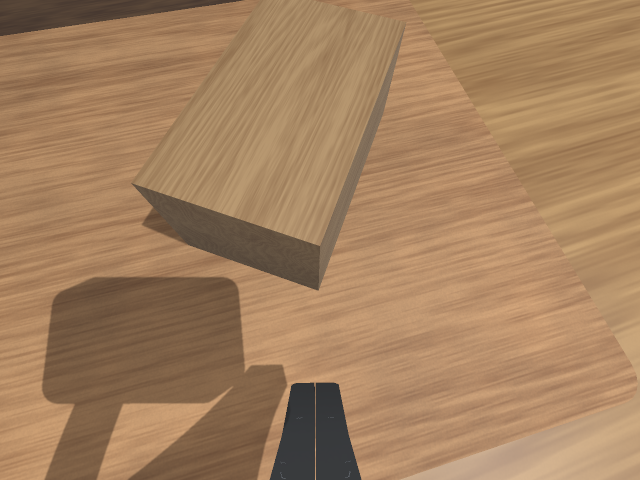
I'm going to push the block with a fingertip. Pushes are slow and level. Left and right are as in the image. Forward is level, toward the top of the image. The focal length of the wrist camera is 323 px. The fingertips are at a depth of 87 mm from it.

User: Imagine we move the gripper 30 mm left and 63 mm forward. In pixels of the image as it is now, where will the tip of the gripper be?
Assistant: (229, 191)

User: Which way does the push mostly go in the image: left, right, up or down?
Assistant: up

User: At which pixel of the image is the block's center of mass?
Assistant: (292, 138)

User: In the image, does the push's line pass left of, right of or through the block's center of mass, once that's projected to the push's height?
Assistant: Left of it

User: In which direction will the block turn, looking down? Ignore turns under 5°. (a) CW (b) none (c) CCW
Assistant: a

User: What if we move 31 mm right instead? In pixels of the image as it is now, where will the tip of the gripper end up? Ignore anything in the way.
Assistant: (427, 392)

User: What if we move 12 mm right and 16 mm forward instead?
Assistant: (355, 332)

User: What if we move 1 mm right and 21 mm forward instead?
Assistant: (319, 313)

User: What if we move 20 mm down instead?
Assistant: (315, 391)

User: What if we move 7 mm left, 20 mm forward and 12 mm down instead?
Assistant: (293, 323)
